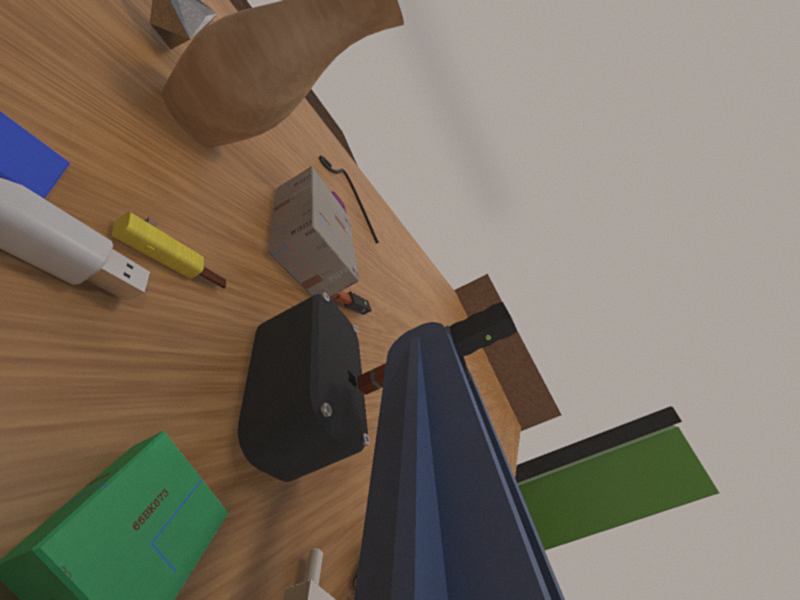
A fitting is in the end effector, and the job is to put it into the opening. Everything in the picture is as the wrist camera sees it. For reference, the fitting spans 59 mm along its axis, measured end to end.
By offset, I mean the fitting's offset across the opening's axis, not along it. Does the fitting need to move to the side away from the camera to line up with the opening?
Yes
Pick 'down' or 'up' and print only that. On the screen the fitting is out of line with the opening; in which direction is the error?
down
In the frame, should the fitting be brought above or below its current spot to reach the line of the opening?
Above
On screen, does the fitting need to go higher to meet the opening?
Yes
